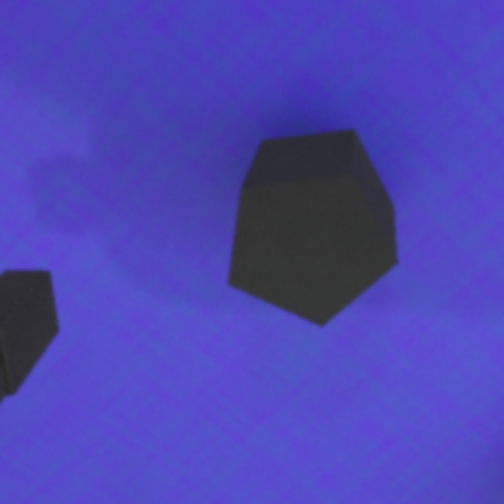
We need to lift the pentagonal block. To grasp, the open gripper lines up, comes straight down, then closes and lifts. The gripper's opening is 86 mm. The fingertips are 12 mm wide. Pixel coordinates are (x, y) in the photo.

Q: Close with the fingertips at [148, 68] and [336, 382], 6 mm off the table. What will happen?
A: A finger catches its edge, and pushes it aside.
